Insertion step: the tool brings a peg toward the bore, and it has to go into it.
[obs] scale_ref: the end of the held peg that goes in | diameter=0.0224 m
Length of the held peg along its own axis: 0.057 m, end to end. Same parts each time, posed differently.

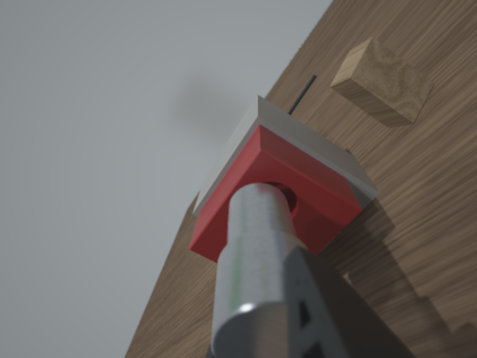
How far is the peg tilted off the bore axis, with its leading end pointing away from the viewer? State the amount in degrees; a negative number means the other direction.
1

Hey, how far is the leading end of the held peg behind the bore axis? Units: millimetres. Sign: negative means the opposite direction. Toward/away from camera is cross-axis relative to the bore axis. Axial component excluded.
-3.8

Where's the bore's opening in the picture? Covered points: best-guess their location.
[270, 205]

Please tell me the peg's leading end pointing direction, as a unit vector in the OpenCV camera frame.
[0.00, -0.46, 0.89]

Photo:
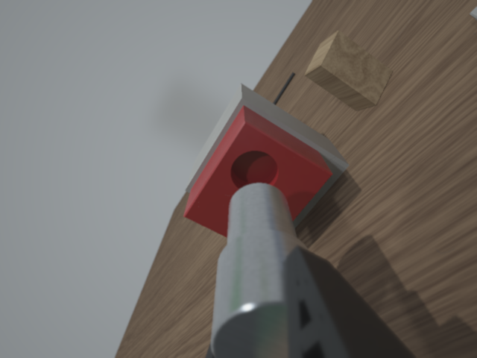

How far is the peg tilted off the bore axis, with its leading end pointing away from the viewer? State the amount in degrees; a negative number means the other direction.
0

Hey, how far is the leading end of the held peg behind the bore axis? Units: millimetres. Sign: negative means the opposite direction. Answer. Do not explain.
0.0

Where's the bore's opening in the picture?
[254, 172]

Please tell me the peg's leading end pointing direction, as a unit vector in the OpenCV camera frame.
[0.00, -0.46, 0.89]

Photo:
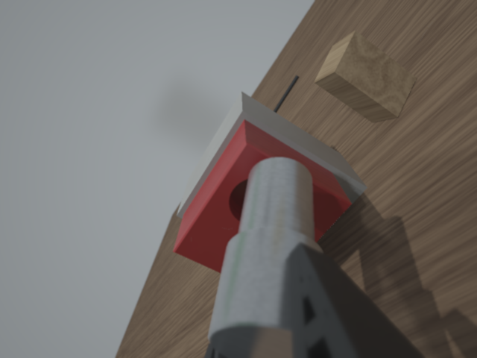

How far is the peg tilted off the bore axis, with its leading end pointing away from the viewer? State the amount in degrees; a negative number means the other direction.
-14

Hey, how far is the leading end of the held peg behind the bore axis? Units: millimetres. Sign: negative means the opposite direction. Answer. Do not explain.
-11.3

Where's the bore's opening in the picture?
[257, 202]

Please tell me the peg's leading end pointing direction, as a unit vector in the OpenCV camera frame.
[0.15, -0.67, 0.72]

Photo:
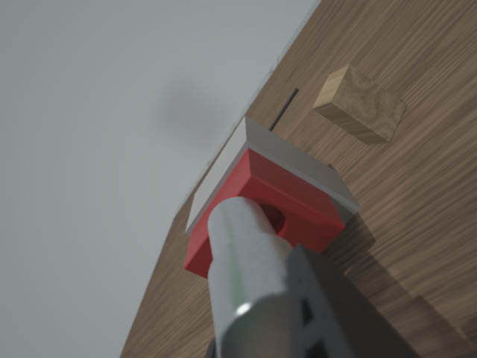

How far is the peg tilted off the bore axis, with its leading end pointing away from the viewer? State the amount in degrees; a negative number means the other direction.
7

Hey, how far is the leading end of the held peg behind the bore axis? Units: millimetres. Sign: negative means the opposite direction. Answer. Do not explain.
-9.9

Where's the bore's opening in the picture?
[260, 226]

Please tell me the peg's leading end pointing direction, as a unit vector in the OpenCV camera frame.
[-0.18, -0.34, 0.92]

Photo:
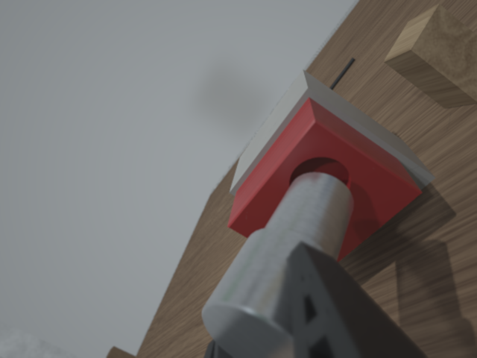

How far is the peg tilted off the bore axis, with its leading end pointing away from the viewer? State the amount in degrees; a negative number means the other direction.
-1

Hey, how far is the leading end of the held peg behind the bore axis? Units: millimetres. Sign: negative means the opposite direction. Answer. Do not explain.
0.0

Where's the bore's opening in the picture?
[319, 183]

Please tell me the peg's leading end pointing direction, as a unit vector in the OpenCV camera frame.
[0.46, -0.54, 0.70]

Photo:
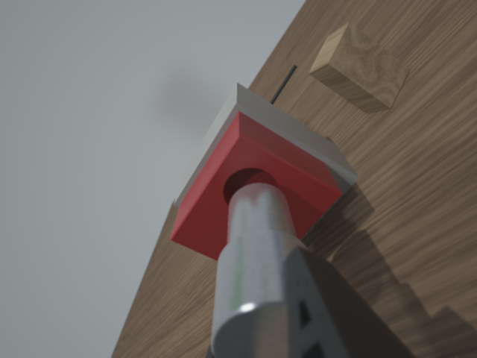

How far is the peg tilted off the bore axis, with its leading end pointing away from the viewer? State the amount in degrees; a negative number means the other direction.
2

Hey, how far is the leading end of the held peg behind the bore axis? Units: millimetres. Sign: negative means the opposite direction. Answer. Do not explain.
1.9

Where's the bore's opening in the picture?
[250, 192]

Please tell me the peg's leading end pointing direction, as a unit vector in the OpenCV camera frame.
[0.00, -0.46, 0.89]

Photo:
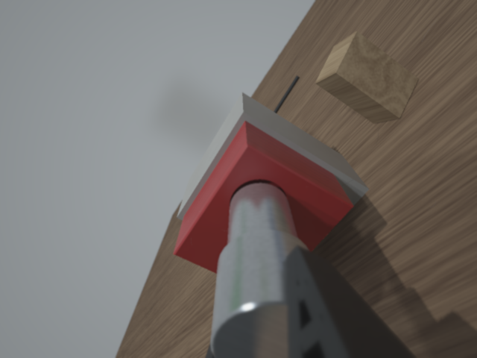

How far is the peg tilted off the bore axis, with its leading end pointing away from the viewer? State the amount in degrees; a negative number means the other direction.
0

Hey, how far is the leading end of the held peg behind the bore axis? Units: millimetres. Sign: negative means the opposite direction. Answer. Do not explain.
0.1

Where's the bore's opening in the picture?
[258, 205]

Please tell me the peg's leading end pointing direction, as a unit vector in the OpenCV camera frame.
[0.01, -0.46, 0.89]
